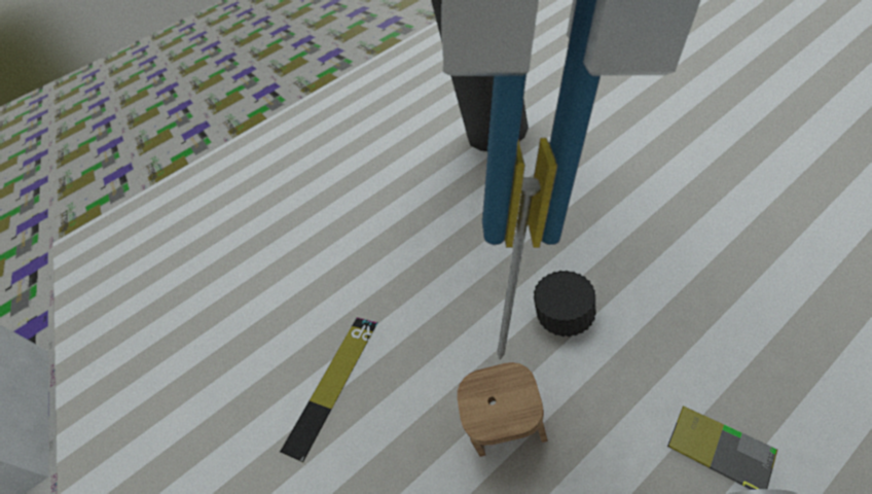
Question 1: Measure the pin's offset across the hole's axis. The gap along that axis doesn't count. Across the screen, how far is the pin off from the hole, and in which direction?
8.7 mm to the right

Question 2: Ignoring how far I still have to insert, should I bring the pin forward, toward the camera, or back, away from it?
I should bring it back.

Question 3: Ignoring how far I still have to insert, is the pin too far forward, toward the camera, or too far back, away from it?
It's too far forward.

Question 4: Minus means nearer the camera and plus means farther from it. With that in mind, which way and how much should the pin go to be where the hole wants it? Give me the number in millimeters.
+9.1 mm

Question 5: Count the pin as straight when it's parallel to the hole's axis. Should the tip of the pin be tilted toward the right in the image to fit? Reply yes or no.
yes

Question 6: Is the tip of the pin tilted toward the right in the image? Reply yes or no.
no
